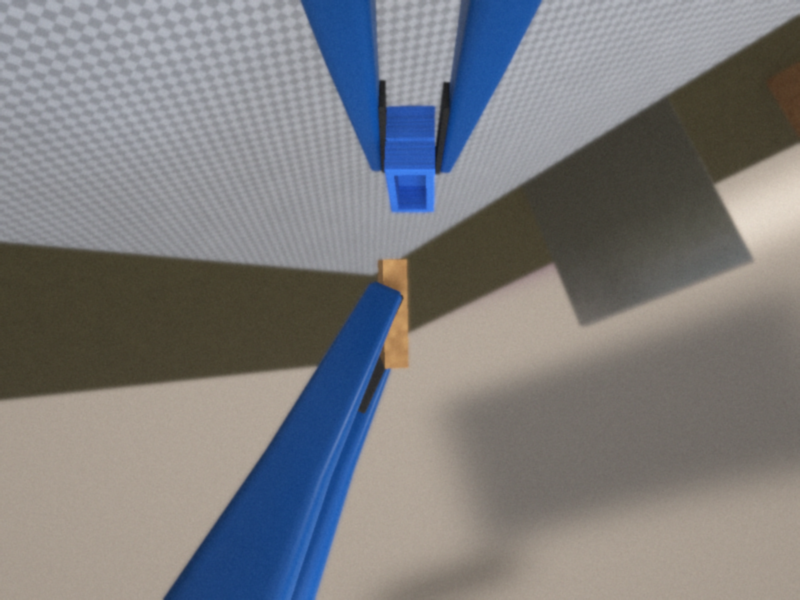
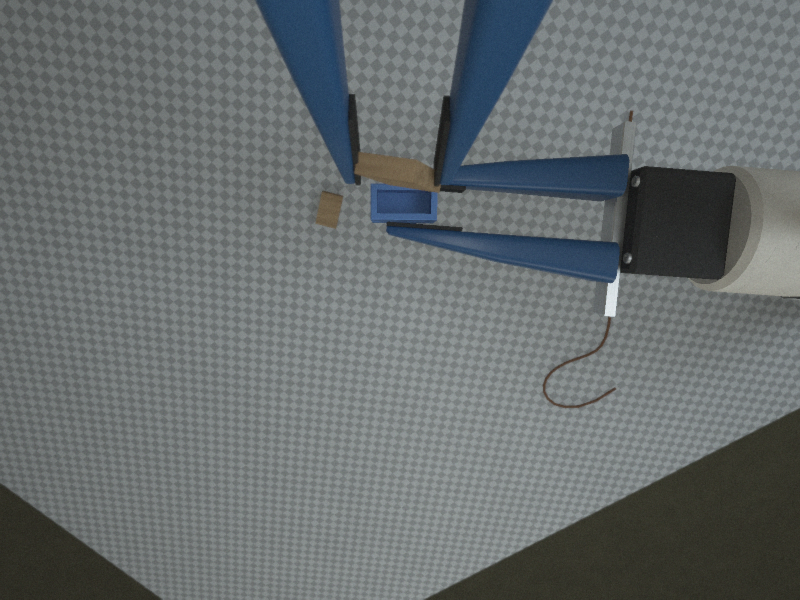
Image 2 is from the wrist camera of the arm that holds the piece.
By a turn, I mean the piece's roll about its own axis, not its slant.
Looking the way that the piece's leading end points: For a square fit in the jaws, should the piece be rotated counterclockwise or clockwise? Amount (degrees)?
10.0° counterclockwise
